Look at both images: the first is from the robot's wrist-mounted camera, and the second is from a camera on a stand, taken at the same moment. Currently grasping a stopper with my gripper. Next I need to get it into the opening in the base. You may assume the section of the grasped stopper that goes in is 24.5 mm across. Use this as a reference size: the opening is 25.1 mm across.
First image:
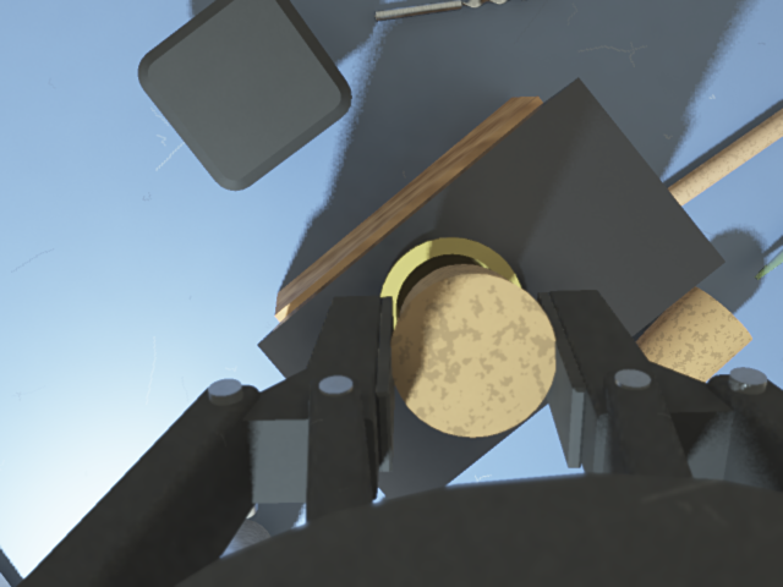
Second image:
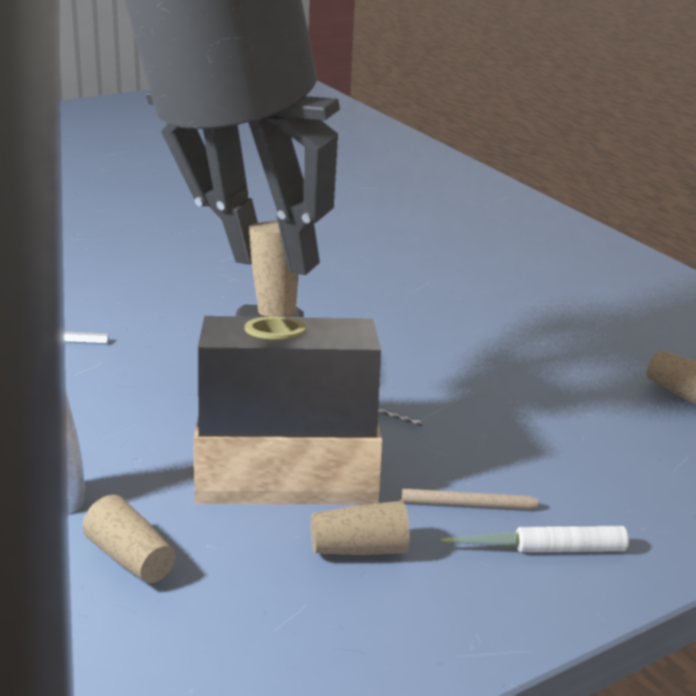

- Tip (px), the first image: (456, 311)
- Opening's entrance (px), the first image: (451, 310)
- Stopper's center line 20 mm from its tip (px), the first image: (462, 327)
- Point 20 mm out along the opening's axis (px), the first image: (459, 322)
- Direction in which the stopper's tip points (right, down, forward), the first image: [0.04, -0.12, 0.99]
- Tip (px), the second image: (277, 310)
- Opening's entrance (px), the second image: (275, 325)
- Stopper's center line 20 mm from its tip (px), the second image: (276, 274)
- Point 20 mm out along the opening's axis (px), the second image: (276, 289)
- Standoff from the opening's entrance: 8.2 mm
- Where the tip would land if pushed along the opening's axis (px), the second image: (277, 325)
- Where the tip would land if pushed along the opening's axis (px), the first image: (453, 306)
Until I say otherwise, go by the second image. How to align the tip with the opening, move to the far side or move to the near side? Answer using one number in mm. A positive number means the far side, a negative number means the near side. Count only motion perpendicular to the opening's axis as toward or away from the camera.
-0.3
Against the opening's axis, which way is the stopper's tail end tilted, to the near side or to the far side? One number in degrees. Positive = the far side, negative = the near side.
0
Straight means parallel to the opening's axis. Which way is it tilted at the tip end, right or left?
right
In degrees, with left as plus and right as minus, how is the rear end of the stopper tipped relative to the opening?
+2°
